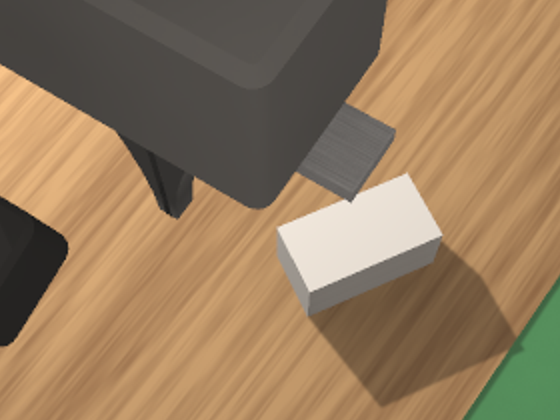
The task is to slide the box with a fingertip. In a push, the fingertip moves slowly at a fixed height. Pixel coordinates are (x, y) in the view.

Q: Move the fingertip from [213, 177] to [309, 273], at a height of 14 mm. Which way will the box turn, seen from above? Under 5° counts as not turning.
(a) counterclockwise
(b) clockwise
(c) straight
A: a
